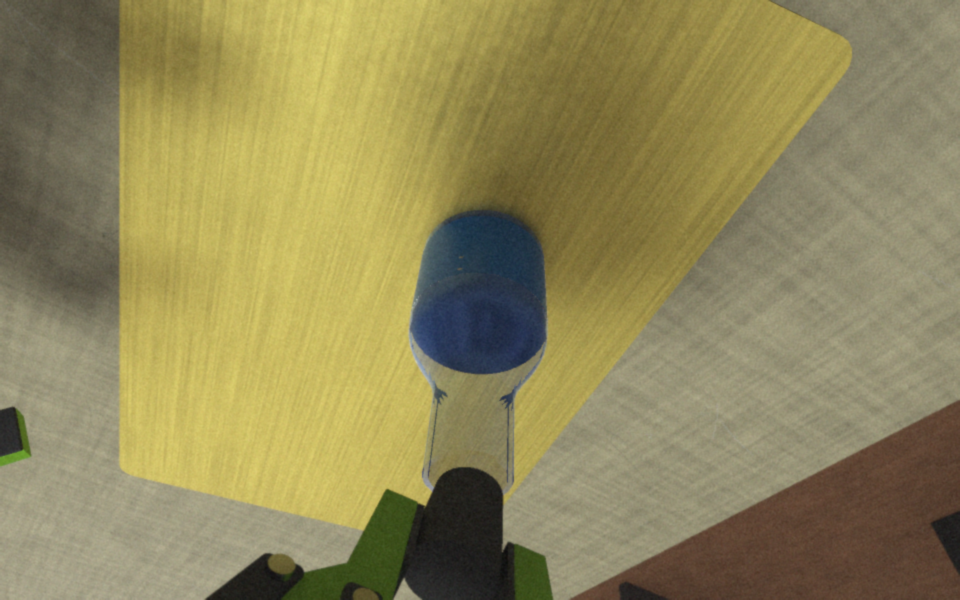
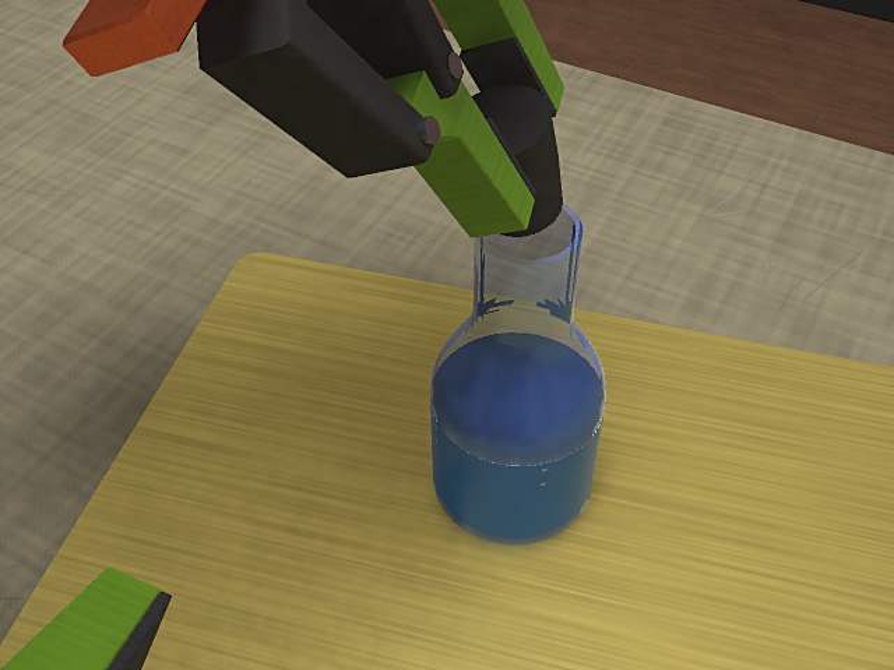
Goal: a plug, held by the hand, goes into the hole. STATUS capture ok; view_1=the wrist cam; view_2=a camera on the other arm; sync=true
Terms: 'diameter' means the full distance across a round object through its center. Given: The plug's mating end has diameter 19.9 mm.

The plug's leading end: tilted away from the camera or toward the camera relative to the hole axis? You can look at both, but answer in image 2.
away

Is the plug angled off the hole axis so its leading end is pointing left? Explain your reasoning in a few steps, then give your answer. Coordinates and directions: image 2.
Leading end at (523, 206)
20 mm back along its center line: (503, 139)
If it were straight, that would be at (527, 129)
The difference has a component of 23.5 px left
At about 4.97 px/mm, that's 23.5 / 4.97 = 4.7 mm
Its rear end leans asin(4.7 / 20) = 14° that way, so its leading end points right
=> no

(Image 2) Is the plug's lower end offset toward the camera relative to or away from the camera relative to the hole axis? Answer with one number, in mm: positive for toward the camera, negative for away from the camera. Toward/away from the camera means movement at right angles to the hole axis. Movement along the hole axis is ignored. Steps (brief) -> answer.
Image 2: leading end at (523, 206), hole at (528, 227)
Image 1: leading end at (468, 494), hole at (467, 477)
Let g be the gap along the axis, d the offset away from image 2's camera, and s the offset to the right in image 2
s ≈ -1.5 mm
In image 2 it looks 4.5 mm out along the axis: 0.76 g + 0.65 d = 4.5
In image 1 it looks 0.5 mm across the axis (right is positive): 0.99 d - 0.15 s = 0.5
Solving: g = 5.7 mm, d = 0.3 mm
=> -0.3
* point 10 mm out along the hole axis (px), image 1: (465, 513)
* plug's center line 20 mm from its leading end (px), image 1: (454, 558)
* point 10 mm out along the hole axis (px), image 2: (530, 191)
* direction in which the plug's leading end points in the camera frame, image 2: [0.26, 0.57, 0.78]
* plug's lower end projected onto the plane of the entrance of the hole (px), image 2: (521, 226)
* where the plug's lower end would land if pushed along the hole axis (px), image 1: (470, 474)
